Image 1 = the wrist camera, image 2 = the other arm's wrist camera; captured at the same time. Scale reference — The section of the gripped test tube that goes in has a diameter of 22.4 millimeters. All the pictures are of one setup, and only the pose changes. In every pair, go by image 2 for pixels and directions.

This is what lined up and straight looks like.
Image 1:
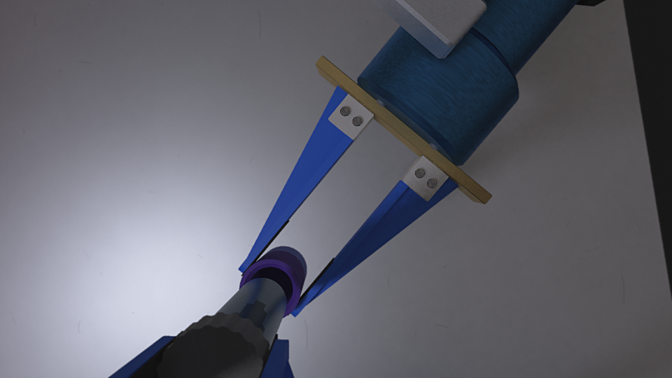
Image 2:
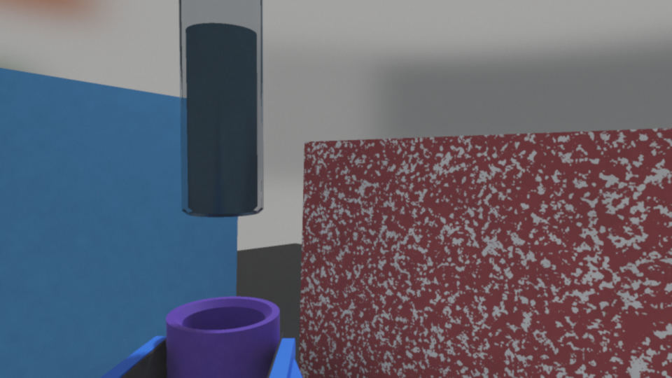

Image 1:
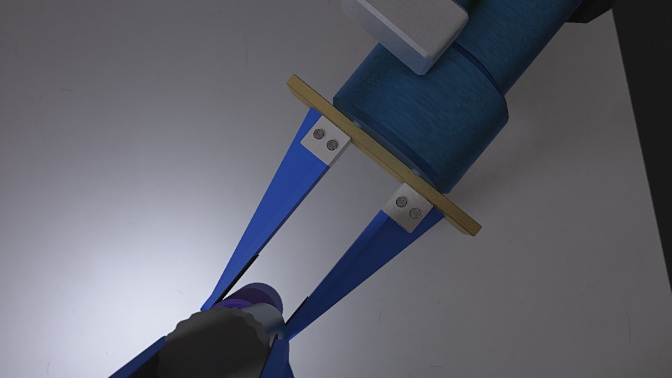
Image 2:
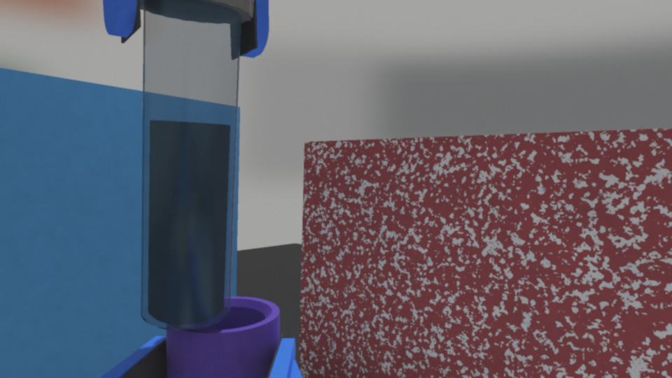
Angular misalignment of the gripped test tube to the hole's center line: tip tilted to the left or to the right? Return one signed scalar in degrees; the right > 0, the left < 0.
-2.2
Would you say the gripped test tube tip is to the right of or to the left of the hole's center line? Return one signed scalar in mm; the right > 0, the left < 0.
-10
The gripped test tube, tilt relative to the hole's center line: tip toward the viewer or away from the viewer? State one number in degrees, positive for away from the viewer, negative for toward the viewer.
+5.2
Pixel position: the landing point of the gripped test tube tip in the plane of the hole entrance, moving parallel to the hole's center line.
[186, 325]
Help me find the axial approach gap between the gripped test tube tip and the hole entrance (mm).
3

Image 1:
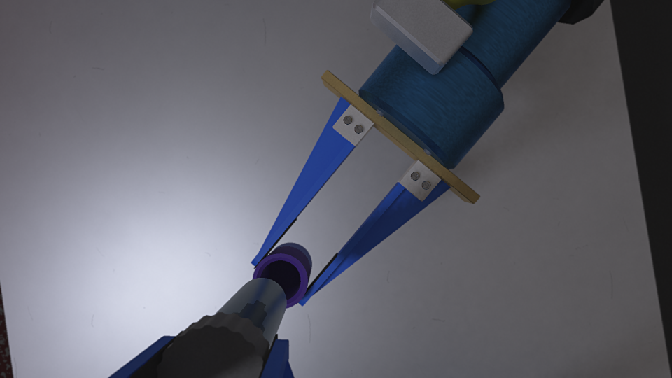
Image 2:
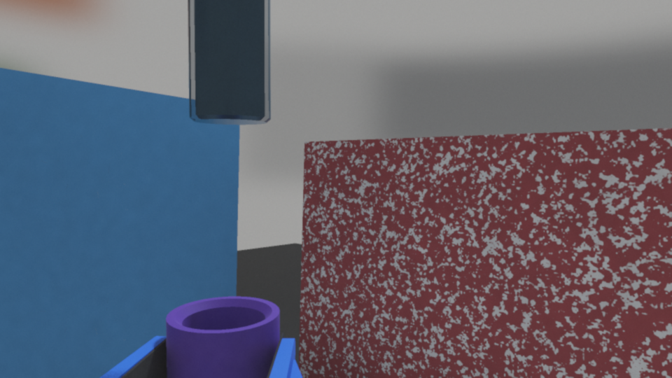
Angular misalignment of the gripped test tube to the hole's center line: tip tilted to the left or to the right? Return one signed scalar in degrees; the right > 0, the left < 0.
0.0
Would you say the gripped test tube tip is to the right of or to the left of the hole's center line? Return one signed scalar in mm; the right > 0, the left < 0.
+2
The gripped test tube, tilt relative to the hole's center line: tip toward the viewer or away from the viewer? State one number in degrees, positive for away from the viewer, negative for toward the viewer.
0.0
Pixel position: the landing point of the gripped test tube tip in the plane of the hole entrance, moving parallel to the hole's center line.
[232, 310]
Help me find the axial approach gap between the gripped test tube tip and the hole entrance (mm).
54

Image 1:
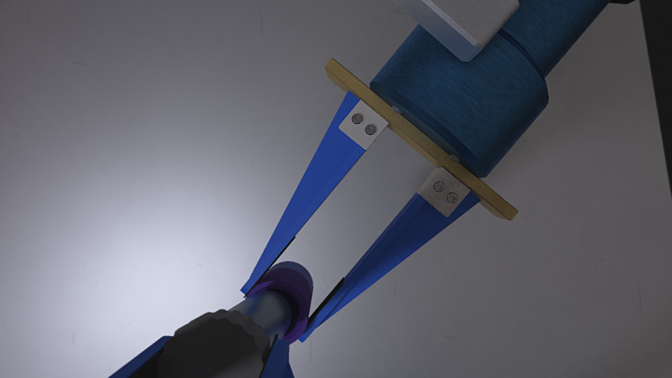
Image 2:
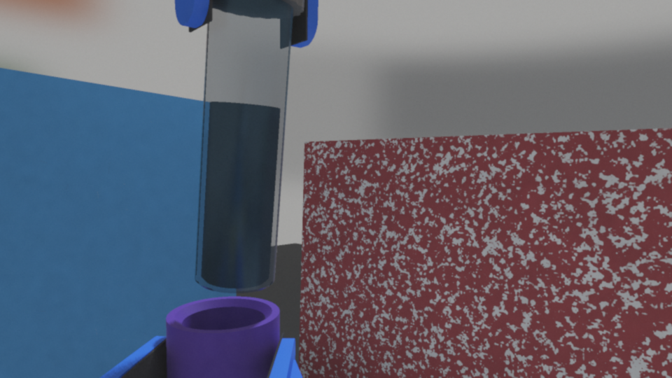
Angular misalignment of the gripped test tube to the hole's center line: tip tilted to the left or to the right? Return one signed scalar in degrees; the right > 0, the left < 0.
-3.6
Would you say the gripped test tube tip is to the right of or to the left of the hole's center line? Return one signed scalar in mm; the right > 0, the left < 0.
+3
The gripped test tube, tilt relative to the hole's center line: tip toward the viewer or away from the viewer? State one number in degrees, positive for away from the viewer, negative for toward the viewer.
+3.6
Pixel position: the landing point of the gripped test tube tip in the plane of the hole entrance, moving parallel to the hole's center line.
[235, 312]
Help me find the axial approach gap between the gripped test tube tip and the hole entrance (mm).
9

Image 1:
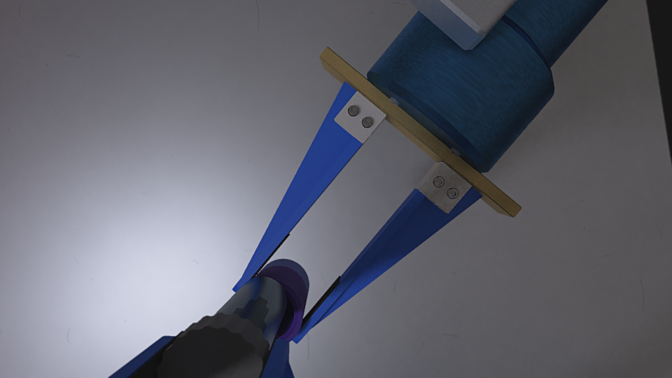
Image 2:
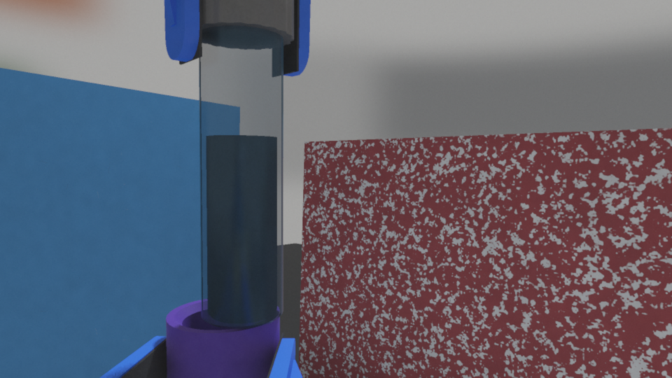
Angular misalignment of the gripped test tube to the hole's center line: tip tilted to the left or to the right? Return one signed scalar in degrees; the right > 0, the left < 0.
-0.1
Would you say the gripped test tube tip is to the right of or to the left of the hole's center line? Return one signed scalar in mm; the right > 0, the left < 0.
+5
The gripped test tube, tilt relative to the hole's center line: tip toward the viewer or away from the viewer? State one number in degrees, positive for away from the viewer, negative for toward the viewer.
0.0
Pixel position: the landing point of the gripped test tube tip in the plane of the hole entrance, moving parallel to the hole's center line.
[242, 316]
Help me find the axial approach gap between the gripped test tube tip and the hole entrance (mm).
0
